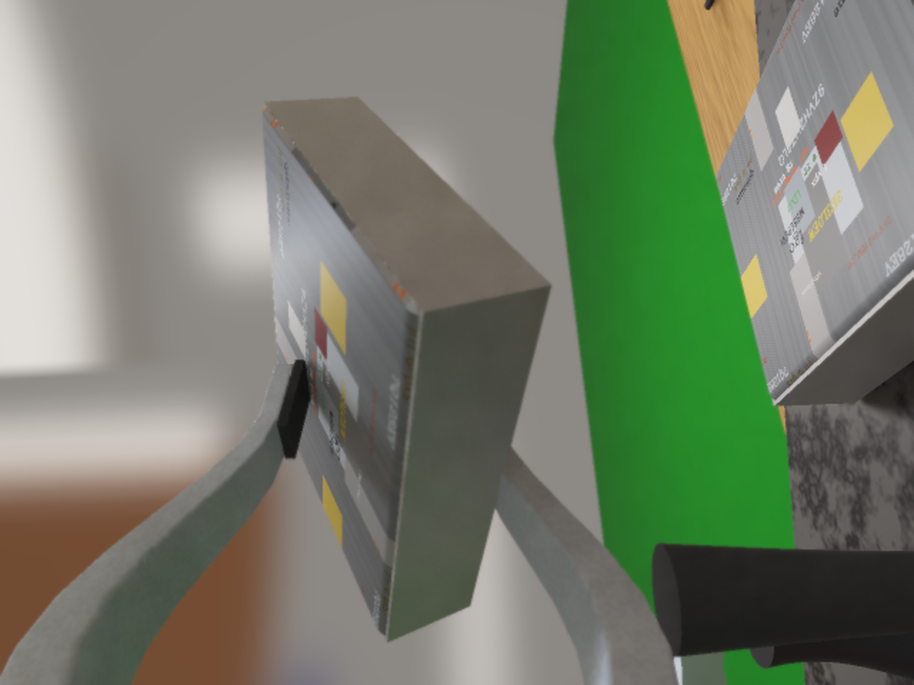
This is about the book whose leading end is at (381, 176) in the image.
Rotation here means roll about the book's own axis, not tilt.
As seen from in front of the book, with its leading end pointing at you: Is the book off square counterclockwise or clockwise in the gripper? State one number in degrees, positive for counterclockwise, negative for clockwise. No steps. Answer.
27.9

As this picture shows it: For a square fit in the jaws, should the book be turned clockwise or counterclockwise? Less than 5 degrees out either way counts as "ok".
Clockwise

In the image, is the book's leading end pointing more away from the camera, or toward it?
Toward

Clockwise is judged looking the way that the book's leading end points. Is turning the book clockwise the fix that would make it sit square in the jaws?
No

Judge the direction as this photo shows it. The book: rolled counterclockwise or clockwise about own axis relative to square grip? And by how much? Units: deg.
Counterclockwise, 27.9 degrees
